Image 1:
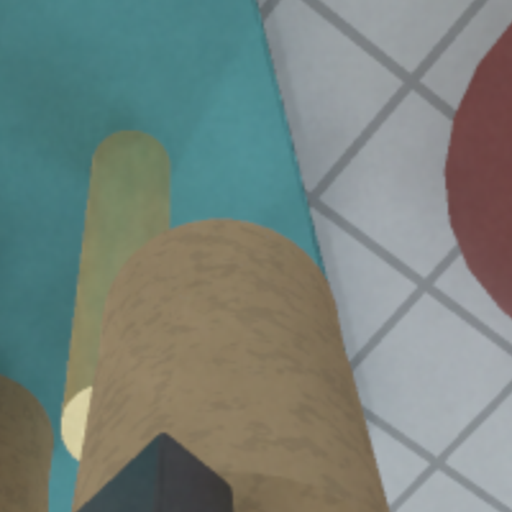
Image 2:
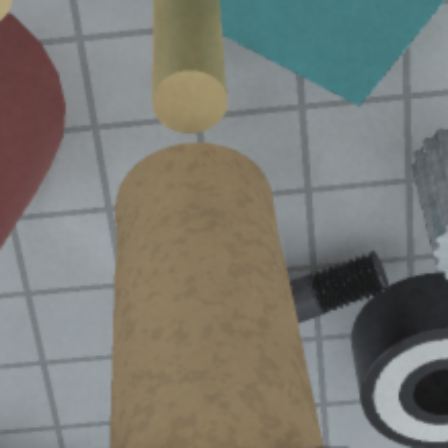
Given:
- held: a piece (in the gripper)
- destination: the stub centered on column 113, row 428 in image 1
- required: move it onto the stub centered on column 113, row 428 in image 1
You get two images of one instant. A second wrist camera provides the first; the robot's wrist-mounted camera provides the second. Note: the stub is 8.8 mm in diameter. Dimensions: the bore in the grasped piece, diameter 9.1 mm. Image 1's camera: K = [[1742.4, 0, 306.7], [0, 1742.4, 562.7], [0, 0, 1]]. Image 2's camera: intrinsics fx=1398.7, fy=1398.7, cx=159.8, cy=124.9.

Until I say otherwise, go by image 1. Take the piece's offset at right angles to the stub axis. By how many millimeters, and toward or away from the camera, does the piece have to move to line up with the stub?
10 mm away from the camera.
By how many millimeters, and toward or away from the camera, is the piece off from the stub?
10 mm toward the camera.
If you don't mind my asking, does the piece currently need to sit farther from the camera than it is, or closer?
farther
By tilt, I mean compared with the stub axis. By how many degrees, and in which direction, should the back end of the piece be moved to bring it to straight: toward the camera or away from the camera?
3°, away from the camera
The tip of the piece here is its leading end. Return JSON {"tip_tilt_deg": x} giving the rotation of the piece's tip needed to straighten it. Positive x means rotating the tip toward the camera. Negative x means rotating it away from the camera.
{"tip_tilt_deg": 3}
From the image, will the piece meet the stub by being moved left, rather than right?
Yes
